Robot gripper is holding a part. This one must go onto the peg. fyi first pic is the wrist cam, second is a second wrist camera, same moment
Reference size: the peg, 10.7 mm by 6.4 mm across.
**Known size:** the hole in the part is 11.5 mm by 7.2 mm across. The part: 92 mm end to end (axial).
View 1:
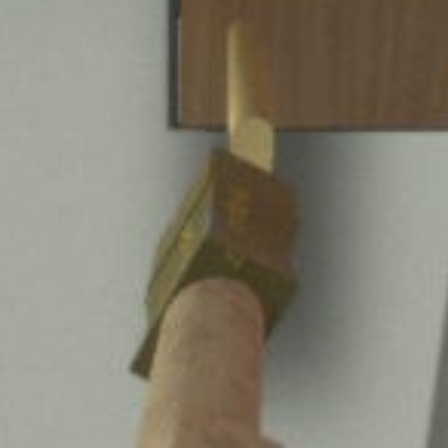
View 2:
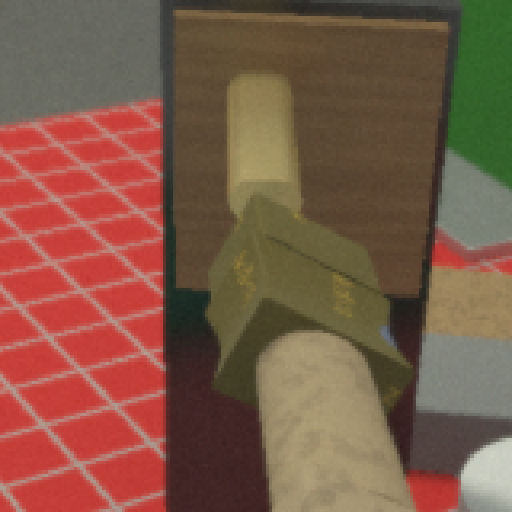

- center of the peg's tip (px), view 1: (251, 151)
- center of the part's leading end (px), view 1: (226, 219)
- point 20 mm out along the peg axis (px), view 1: (254, 210)
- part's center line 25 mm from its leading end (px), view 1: (215, 302)
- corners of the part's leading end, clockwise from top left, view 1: (214, 142), (300, 188), (237, 292), (154, 250)
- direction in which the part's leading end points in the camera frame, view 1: [0.10, -0.58, 0.81]
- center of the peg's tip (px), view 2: (265, 201)
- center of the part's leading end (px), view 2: (288, 263)
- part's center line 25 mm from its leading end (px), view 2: (307, 350)
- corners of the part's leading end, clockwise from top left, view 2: (254, 189), (370, 250), (320, 331), (205, 275)
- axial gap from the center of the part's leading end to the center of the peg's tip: 28 mm
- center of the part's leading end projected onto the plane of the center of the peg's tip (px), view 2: (282, 175)
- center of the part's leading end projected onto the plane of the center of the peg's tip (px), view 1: (224, 136)
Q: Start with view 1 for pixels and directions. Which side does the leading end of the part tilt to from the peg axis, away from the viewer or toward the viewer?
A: away
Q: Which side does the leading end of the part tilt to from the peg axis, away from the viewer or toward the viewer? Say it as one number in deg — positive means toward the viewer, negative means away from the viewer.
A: -3
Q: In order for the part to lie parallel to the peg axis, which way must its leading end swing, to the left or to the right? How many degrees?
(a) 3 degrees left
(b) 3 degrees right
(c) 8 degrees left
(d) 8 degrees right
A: a
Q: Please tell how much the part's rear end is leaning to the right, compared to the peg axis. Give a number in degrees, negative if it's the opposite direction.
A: -3
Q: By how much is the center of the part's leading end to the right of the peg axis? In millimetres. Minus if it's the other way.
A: -4
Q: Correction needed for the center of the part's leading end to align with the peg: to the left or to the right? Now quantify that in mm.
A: 4 mm right
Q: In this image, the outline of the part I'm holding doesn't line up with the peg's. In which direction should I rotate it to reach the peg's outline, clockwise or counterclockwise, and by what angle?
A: Counterclockwise, 27°.
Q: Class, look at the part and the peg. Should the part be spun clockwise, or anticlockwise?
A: anticlockwise
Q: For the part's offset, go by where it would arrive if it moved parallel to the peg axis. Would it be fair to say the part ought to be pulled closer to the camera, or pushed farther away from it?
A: pushed
